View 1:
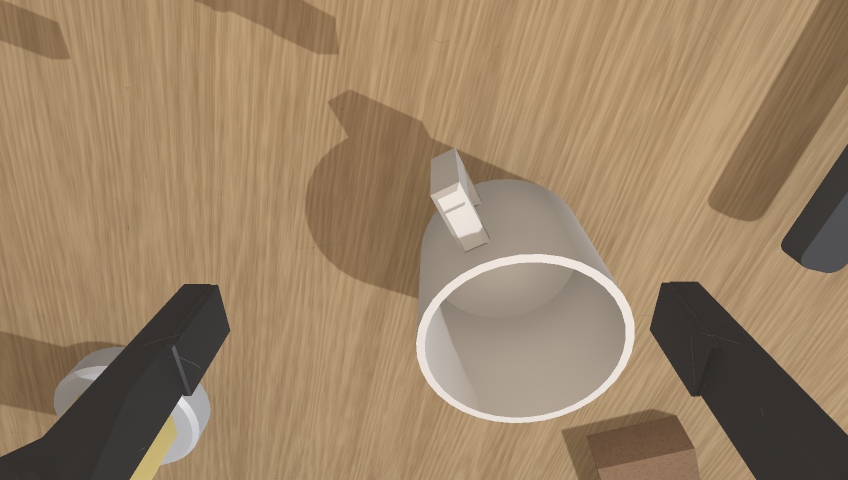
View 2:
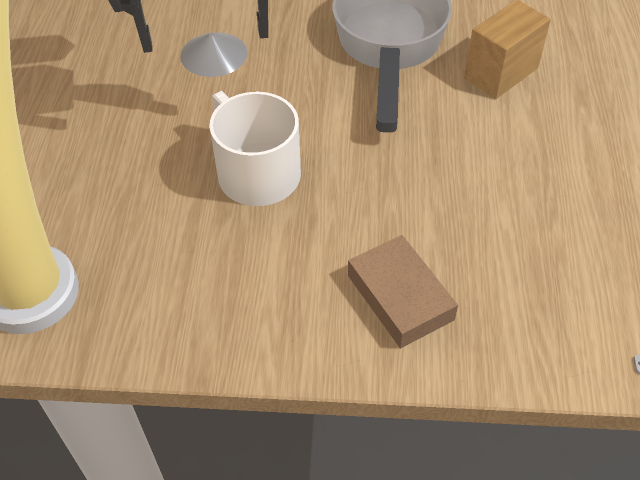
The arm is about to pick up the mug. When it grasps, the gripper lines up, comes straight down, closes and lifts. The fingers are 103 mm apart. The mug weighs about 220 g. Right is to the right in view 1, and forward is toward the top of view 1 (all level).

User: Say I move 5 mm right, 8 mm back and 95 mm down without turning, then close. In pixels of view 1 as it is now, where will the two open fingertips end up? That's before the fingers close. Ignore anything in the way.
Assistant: (327, 189) and (570, 187)

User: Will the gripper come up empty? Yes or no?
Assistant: No

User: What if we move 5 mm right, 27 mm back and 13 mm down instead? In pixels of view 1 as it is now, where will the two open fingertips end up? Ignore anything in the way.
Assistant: (277, 355) and (631, 354)

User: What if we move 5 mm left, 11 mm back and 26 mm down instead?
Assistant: (251, 284) and (594, 282)
